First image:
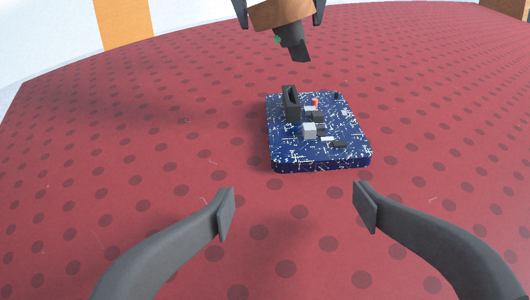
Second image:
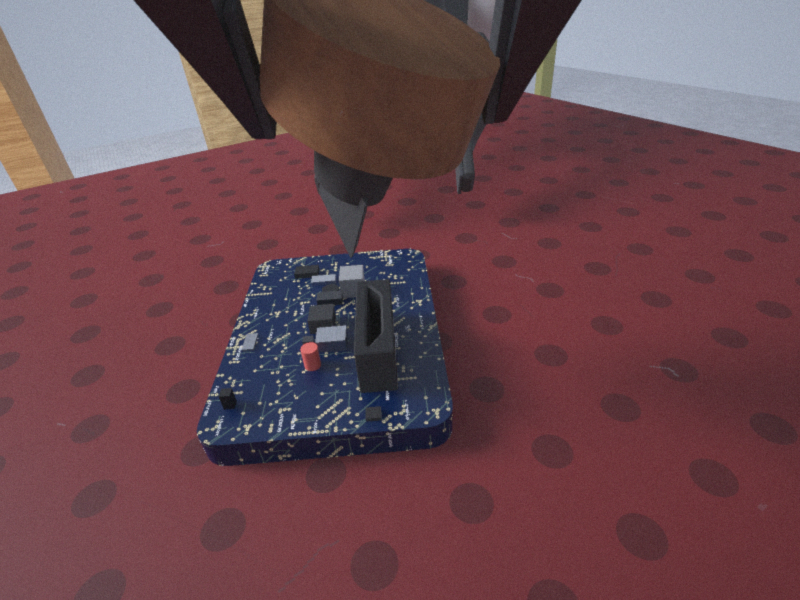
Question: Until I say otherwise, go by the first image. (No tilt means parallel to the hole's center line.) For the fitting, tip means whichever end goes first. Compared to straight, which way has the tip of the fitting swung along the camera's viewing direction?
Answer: Toward the camera

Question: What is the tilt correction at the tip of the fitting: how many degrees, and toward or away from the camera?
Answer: 8° away from the camera

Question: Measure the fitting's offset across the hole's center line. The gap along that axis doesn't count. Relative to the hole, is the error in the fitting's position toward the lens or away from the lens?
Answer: Toward the lens

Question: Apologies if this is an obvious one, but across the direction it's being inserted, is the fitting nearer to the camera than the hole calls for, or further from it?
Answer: nearer

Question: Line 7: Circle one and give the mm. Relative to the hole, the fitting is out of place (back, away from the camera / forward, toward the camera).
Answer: Forward, toward the camera, 1 mm

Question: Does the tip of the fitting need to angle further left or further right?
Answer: Further left

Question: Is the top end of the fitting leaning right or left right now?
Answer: Left

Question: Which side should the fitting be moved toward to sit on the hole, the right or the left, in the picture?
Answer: left
